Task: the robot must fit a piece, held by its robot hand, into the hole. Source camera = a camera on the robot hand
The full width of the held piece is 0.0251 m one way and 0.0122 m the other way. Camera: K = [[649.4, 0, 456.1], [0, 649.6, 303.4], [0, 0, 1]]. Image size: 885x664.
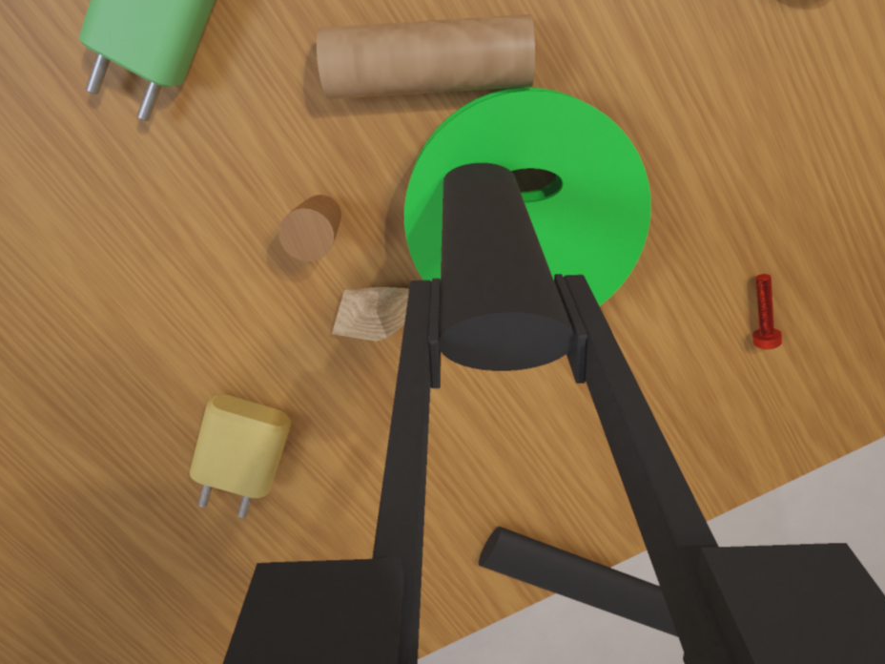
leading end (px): [479, 179]
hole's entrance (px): [527, 185]
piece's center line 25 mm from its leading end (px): [482, 199]
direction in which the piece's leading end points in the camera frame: [-0.01, -0.42, 0.91]
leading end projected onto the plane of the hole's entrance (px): [478, 177]
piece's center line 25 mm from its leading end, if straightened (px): [482, 196]

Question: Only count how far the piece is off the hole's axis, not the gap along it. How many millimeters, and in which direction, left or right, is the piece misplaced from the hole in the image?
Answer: 18 mm, left

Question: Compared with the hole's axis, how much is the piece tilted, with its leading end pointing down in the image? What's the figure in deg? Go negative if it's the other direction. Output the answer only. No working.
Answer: -2.3

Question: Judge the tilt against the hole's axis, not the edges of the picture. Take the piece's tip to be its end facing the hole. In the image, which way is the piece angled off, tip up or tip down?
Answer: Tip up

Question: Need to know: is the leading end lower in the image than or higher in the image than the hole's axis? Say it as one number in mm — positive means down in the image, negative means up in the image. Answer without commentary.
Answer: -3

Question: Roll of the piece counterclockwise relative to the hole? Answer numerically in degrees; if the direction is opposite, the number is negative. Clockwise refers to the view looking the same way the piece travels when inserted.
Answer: -0.1
